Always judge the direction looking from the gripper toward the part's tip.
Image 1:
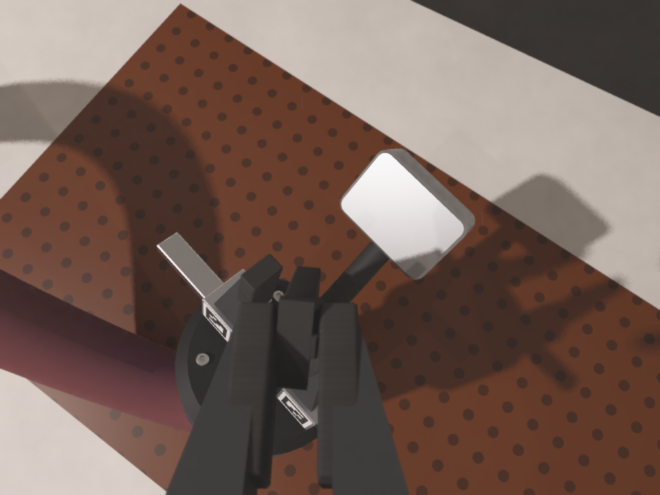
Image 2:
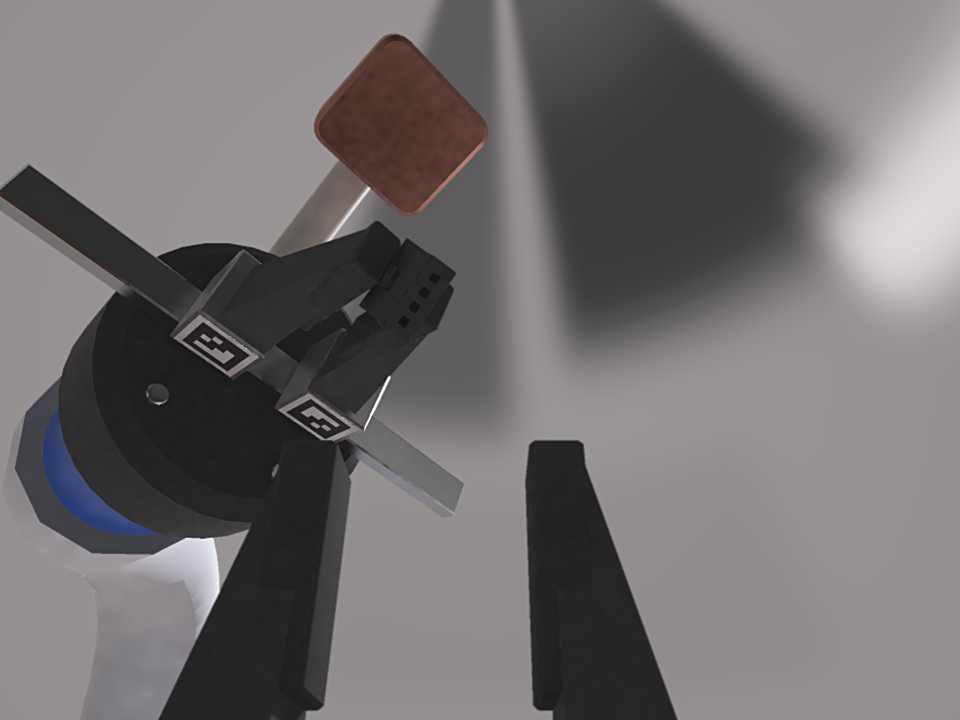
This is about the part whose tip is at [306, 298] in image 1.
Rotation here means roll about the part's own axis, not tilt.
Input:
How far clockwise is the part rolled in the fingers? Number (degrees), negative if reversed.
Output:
5
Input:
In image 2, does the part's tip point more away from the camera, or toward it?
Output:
toward
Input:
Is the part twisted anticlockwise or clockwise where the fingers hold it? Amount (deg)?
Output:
clockwise, 5°
